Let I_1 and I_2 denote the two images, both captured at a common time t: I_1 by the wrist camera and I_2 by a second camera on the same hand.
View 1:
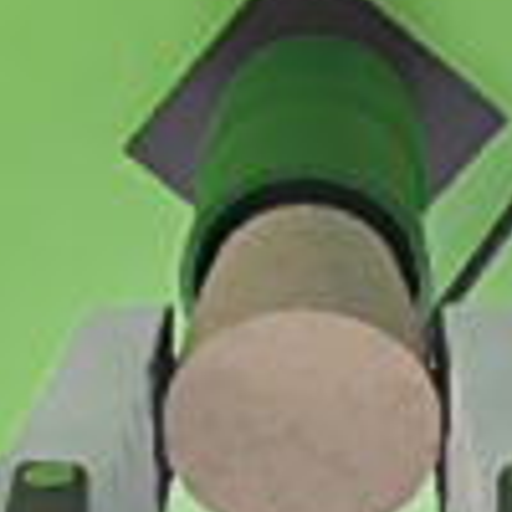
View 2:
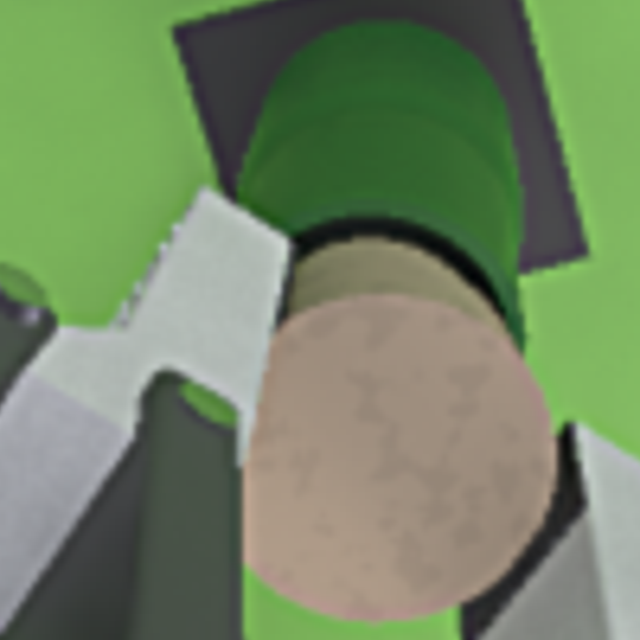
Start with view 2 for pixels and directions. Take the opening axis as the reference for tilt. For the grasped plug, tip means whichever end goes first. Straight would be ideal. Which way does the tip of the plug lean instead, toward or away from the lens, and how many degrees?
Away from the lens, 6°

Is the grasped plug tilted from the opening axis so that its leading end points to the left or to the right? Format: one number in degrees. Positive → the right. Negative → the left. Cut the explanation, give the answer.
-3

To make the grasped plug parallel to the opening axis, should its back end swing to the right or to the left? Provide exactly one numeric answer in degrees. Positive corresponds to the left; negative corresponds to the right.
3

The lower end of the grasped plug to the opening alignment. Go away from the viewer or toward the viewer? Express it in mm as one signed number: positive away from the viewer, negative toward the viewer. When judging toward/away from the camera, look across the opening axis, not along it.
0.0

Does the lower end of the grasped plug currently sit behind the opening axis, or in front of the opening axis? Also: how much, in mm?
0.0 mm

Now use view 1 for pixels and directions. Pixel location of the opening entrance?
(305, 286)

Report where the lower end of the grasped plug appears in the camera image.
(305, 291)

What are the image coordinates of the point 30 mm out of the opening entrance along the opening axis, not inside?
(300, 381)

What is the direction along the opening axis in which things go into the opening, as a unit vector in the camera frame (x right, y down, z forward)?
[0.00, -0.32, 0.95]

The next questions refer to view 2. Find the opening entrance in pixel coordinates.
(369, 347)

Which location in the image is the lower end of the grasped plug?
(369, 353)

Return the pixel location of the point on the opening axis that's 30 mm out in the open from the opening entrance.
(361, 472)

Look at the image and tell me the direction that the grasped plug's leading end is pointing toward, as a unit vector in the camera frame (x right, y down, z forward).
[-0.06, -0.22, 0.97]

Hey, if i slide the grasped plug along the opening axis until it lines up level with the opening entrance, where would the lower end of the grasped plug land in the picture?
(370, 347)

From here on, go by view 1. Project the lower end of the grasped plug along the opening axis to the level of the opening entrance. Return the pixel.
(305, 286)

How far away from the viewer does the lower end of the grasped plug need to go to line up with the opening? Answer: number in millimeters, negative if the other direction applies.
0.0
